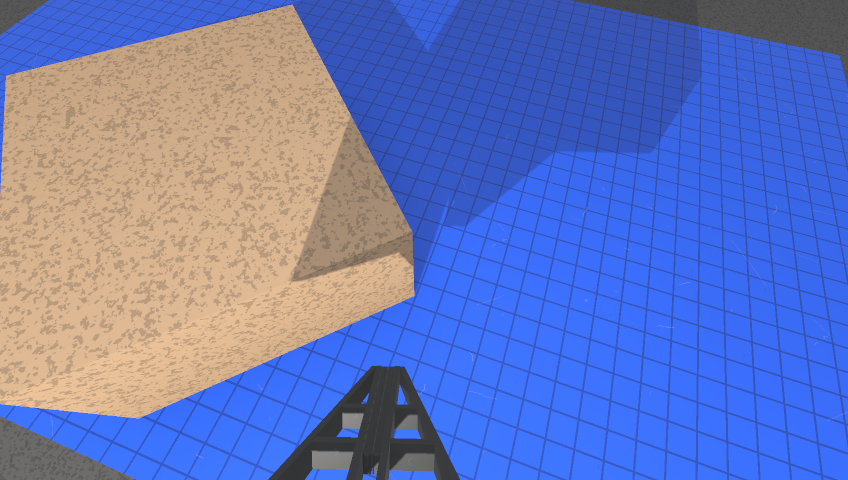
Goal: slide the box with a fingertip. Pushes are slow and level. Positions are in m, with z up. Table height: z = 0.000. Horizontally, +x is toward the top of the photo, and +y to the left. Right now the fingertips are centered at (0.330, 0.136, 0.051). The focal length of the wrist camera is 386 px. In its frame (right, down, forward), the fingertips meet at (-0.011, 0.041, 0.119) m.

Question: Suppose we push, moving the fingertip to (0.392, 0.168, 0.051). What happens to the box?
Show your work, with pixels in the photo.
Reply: The push goes from (388, 373) to (310, 205).
In the photo, it goes mostly up.
The center of mass is at (222, 192). Projected to the push's height, it's at (200, 164).
The push's line passes right of the center of mass.
Pushing up, right of the center of mass, turns it counterclockwise.
Answer: It slides, and turns counterclockwise by about 10° (seen from above).

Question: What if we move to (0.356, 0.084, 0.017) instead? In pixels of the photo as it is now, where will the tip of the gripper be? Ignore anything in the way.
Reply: (521, 323)
